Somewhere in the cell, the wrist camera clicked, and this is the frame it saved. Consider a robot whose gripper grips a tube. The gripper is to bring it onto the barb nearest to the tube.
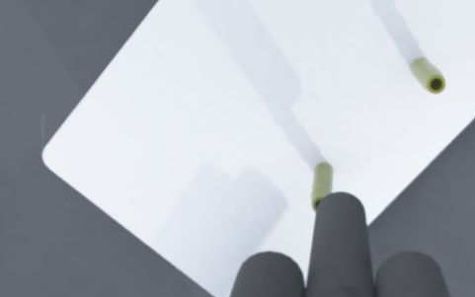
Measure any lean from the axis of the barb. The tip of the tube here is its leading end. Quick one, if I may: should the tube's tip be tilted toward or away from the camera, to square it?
Toward

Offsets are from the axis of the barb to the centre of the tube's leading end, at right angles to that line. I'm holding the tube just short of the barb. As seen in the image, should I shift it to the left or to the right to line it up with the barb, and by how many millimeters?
To the left, 4.6 mm
